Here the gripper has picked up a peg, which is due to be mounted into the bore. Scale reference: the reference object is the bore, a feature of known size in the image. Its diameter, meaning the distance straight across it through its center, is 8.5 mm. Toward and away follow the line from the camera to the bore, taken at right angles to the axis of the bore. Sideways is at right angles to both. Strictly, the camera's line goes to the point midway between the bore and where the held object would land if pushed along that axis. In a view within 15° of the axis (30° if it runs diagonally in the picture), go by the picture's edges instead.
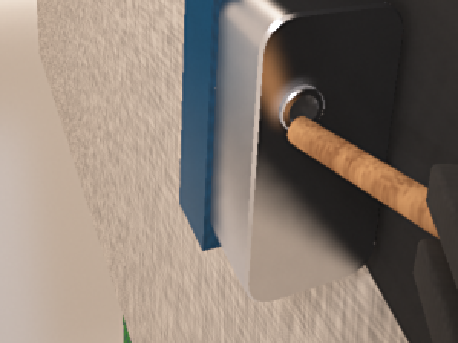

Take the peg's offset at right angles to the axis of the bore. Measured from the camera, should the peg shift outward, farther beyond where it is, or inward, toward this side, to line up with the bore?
Inward
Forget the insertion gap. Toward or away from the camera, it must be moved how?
Toward the camera
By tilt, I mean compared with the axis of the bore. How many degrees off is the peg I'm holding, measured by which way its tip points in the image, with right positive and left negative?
-12°
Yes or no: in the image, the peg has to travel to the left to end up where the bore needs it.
No
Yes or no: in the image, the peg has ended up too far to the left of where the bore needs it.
Yes
